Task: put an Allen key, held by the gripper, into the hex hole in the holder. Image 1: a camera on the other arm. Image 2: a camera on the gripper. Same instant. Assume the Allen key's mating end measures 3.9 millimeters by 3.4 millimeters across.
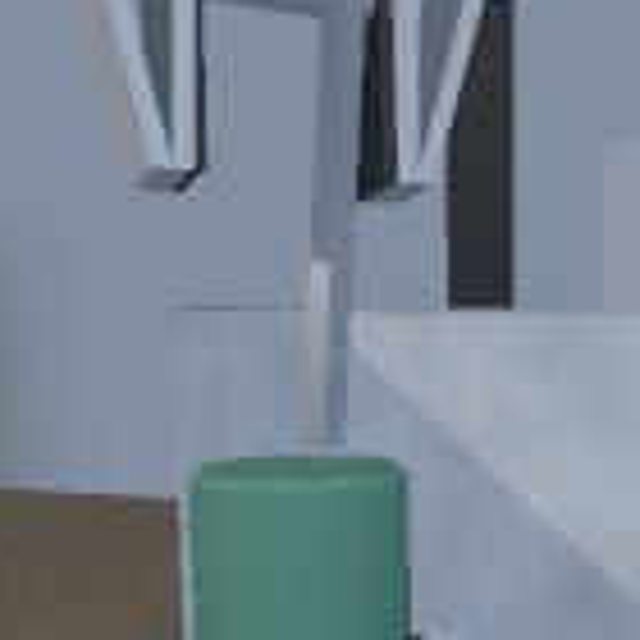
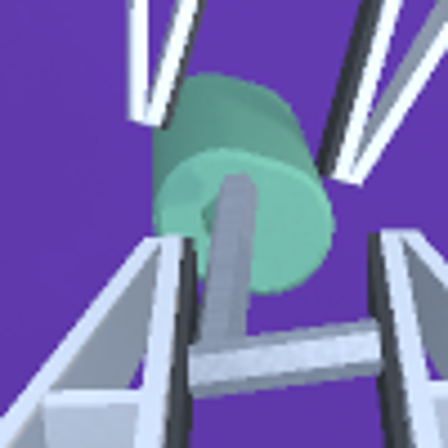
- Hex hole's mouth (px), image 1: (324, 465)
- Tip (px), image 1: (322, 445)
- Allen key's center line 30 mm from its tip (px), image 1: (340, 58)
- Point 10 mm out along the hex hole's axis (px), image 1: (321, 342)
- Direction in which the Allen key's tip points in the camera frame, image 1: [-0.04, 1.00, 0.04]
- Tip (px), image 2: (238, 189)
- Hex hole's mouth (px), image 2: (223, 219)
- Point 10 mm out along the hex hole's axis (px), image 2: (228, 253)
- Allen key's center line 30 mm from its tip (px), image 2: (219, 338)
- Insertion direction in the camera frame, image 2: [-0.08, -0.20, 0.98]
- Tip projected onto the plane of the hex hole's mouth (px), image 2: (236, 182)
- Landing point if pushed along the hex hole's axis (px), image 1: (323, 474)

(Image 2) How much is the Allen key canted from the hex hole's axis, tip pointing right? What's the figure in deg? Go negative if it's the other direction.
6.9

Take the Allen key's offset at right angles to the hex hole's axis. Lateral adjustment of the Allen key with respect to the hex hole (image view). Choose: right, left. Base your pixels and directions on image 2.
Left

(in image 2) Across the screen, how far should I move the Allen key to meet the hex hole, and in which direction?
1.9 mm to the left

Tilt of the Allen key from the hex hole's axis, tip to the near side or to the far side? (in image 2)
Near side

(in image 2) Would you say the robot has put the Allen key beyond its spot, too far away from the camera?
No

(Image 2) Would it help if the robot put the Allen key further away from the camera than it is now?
Yes
